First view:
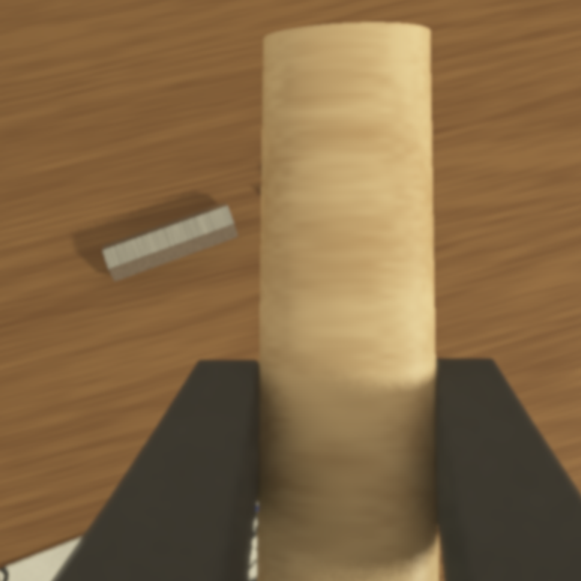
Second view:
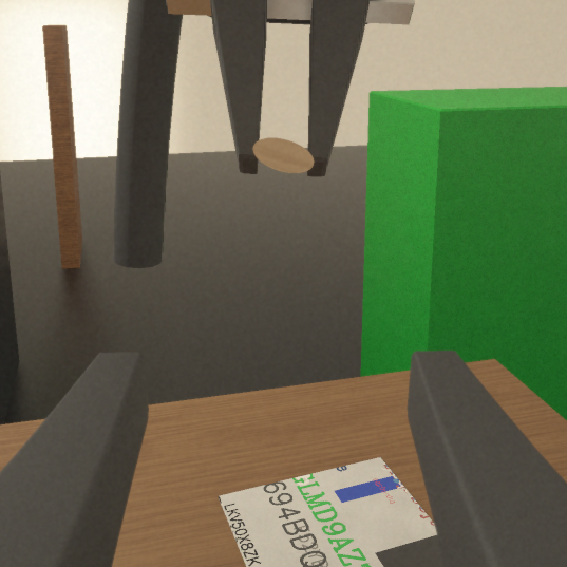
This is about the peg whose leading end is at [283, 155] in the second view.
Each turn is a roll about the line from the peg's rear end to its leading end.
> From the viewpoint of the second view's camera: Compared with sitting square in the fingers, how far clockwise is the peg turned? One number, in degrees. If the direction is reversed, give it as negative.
14.0
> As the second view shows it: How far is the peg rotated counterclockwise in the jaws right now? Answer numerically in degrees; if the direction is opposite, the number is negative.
-14.0
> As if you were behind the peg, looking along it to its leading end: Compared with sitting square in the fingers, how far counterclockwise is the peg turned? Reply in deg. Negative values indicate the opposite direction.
14.0
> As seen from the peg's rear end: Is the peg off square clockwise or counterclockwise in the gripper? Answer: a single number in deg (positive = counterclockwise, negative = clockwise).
14.0
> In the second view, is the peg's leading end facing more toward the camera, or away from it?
toward
